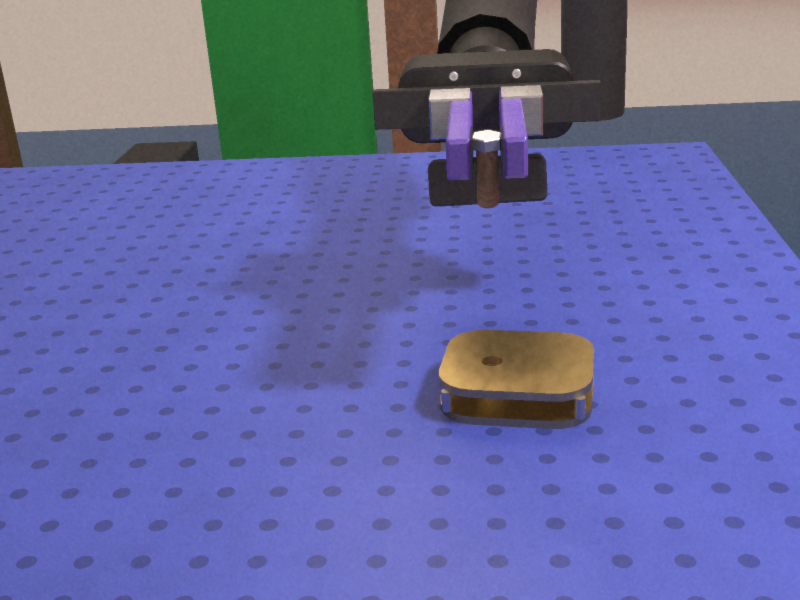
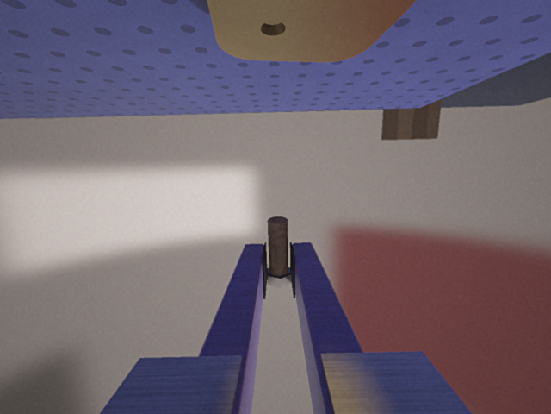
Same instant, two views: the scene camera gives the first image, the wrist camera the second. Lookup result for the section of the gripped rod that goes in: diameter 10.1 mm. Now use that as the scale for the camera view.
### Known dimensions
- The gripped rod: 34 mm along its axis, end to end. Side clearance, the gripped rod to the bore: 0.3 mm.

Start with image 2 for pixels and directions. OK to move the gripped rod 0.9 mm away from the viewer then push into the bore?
Not yet. Swing the gripped rod's rear end 5 degrees toward the viewer, pivoting on its tip. Then make that move, and slide it straight in.
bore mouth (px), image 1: (491, 361)
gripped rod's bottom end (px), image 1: (488, 204)
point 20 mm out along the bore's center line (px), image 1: (490, 325)
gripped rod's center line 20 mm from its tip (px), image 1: (487, 164)
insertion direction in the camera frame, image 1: [0.06, 0.91, 0.41]
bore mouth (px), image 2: (272, 28)
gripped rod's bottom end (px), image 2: (277, 219)
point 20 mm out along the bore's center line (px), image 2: (274, 80)
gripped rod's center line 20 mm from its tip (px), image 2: (278, 256)
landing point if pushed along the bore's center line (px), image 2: (272, 27)
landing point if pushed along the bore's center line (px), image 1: (491, 360)
